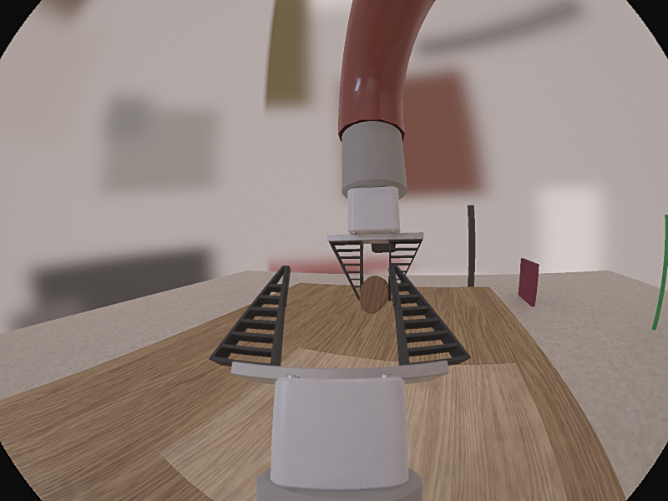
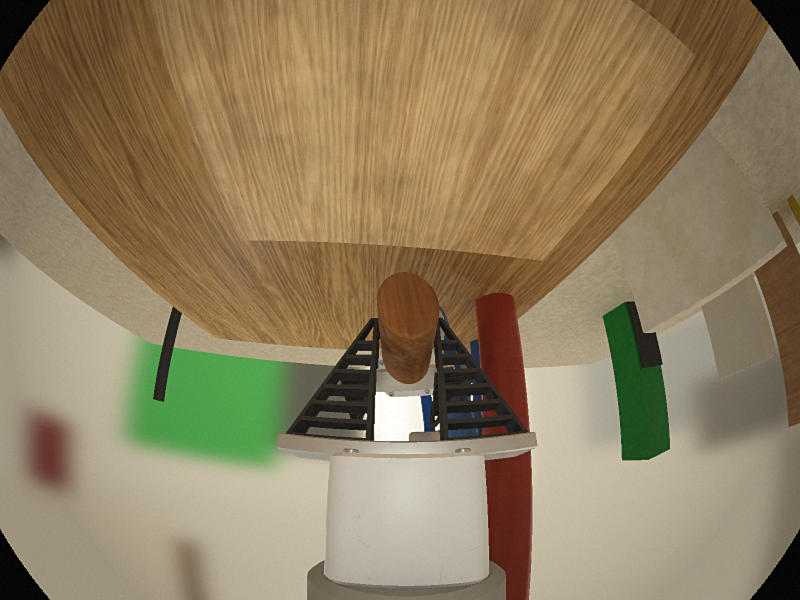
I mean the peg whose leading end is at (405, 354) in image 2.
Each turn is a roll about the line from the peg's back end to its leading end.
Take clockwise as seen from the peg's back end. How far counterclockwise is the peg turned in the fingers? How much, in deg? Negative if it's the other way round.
+9
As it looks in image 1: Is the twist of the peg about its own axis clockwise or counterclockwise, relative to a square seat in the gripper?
clockwise
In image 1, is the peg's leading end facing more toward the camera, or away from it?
toward
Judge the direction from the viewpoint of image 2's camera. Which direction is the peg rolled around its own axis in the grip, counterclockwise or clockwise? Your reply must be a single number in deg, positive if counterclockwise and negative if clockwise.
+9
